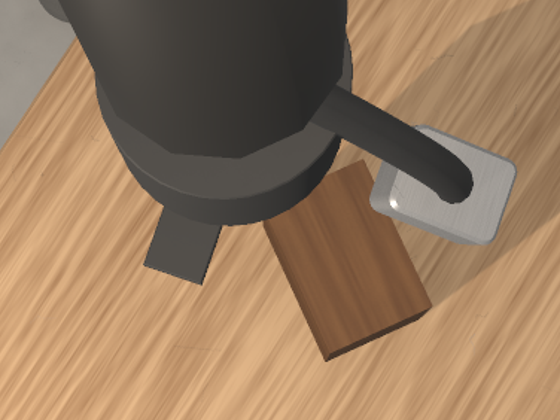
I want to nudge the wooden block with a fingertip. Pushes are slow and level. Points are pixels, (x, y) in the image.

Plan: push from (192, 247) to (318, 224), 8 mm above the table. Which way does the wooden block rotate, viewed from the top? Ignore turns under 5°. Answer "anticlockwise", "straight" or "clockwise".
clockwise
